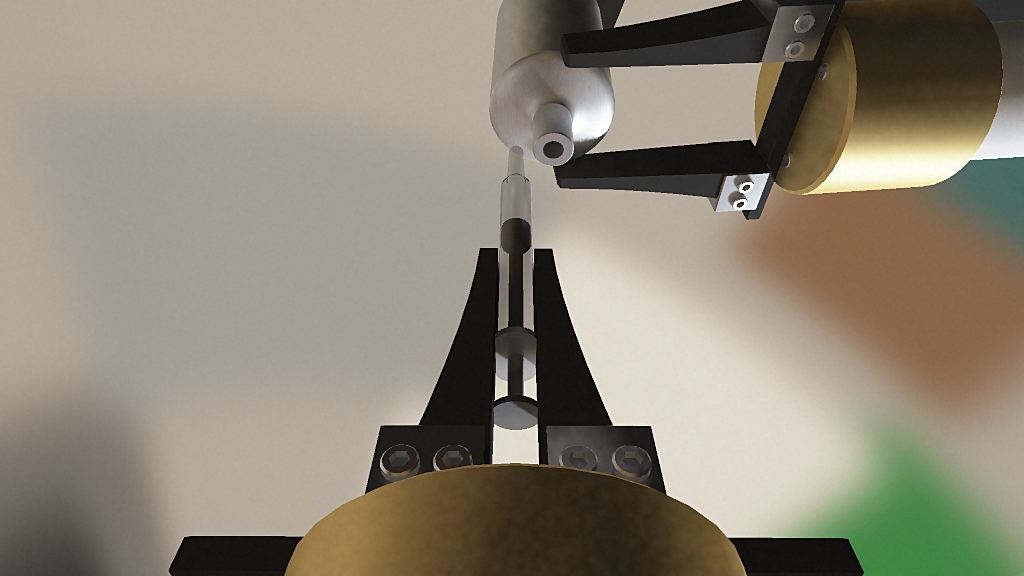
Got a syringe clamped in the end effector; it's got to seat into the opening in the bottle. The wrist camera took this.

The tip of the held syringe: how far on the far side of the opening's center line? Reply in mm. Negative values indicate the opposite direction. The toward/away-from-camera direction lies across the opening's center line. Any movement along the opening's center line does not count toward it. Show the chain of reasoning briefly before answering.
Leading end at (516, 151), opening at (553, 149)
Gap along the axis ≈ 1.7 mm
Pushed straight in, it lands at (516, 148)
Its miss has a component of 1.7 px closer to the camera
Scale that way ≈ 2.65 px/mm
Offset = 1.7 / 2.65 = 0.6 mm
=> -0.6
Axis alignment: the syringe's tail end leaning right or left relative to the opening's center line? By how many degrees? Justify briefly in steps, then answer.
Leading end at (516, 151)
50 mm back along its center line: (516, 258)
If it were straight, that would be at (512, 263)
The difference has a component of 3.6 px right
At about 3.82 px/mm, that's 3.6 / 3.82 = 0.9 mm
Its tail end leans asin(0.9 / 50) = 1° that way, so its leading end points left
=> right, 1°
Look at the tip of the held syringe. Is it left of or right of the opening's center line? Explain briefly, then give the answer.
Leading end at (516, 151), opening at (553, 149)
Gap along the axis ≈ 1.7 mm
Pushed straight in, it lands at (516, 148)
Its miss has a component of 37.1 px left
Scale that way ≈ 3.13 px/mm
Offset = 37.1 / 3.13 = 11.9 mm
=> left
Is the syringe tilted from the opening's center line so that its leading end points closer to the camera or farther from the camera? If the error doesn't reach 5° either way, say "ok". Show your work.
Leading end at (516, 151)
50 mm back along its center line: (516, 258)
If it were straight, that would be at (512, 263)
The difference has a component of 4.8 px closer to the camera
At about 2.71 px/mm, that's 4.8 / 2.71 = 1.8 mm
Its tail end leans asin(1.8 / 50) = 2° that way, so its leading end points farther from the camera
=> ok
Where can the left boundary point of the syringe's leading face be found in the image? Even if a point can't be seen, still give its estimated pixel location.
(509, 152)
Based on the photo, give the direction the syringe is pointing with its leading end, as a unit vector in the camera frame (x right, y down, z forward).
[0.00, -0.72, 0.69]
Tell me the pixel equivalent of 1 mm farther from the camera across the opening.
2.6
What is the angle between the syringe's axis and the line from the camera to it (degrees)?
33°
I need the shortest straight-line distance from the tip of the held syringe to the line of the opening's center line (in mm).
11.9 mm
